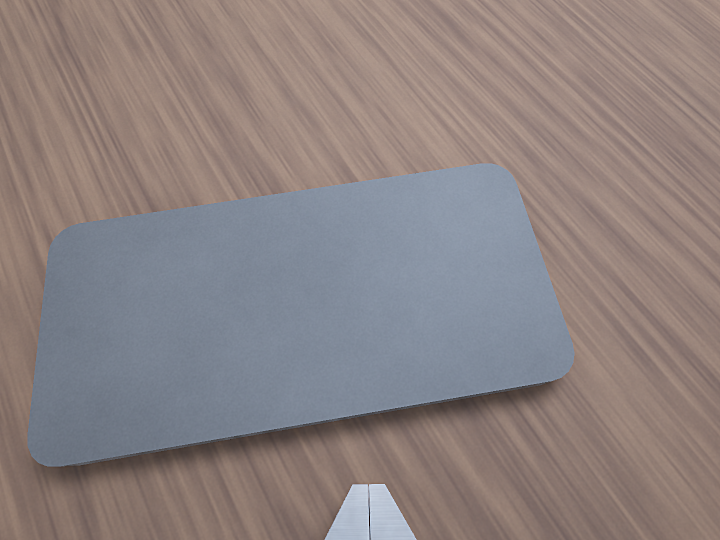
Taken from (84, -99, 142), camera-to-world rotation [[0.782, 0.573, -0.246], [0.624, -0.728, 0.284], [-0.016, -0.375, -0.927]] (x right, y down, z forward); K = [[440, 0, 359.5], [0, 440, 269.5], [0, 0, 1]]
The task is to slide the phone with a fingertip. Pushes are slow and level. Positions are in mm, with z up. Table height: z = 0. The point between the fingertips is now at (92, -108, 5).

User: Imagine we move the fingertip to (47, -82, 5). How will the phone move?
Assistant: It slides along with almost no turn.

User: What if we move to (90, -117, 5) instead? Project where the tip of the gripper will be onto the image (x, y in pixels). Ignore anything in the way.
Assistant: (342, 520)

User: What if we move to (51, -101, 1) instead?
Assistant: (281, 383)

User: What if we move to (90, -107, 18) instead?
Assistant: (366, 490)
